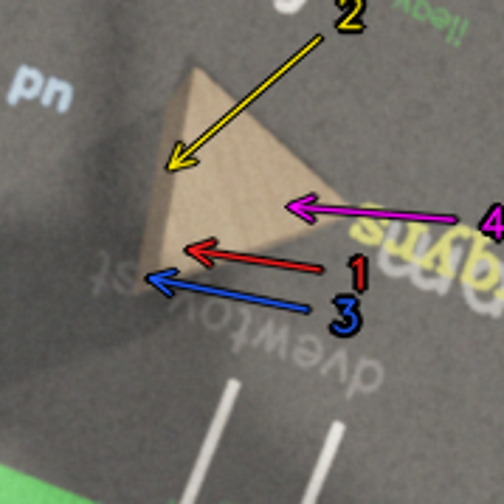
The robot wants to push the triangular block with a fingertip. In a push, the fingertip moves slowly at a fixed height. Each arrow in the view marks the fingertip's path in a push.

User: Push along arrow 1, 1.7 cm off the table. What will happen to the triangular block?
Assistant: It slides, and turns clockwise by about 20° (seen from above).
